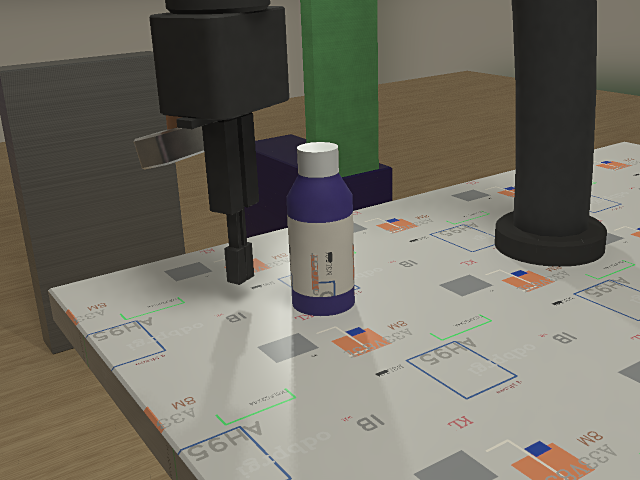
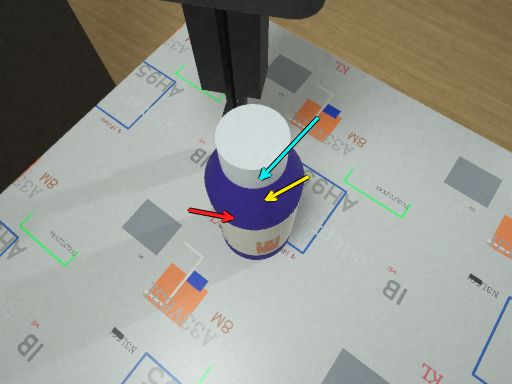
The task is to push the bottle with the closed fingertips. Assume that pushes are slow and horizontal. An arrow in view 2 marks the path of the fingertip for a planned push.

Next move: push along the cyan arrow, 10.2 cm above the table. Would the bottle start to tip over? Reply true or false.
true
